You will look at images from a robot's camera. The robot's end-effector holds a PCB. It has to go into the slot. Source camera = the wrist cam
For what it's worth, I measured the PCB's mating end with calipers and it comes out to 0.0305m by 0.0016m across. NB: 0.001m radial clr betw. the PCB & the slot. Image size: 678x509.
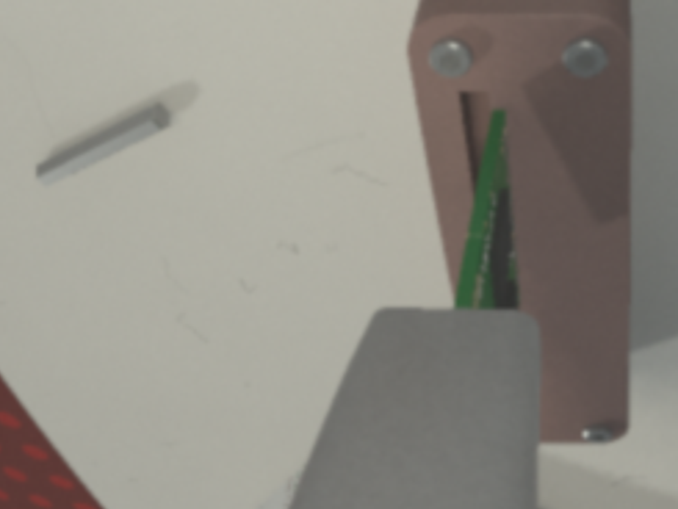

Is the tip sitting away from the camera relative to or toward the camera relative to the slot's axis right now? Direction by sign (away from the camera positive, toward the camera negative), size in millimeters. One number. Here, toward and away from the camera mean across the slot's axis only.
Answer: -1
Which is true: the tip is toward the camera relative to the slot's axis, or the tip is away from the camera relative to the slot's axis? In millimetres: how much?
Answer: Toward, 1 mm
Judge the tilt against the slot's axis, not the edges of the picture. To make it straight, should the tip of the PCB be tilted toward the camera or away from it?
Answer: The tip should be tilted 8.9° toward the camera.
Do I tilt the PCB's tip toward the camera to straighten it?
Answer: Yes.
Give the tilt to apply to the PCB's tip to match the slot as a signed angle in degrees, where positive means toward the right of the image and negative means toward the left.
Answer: -1.8°
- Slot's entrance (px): (485, 185)
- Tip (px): (507, 208)
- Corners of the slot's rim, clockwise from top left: (458, 91), (488, 91), (509, 264), (483, 264)
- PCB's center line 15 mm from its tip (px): (495, 287)
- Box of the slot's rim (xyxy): [458, 91, 509, 264]
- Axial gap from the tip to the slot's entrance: 4 mm
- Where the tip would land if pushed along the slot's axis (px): (509, 185)
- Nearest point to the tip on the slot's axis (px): (482, 208)
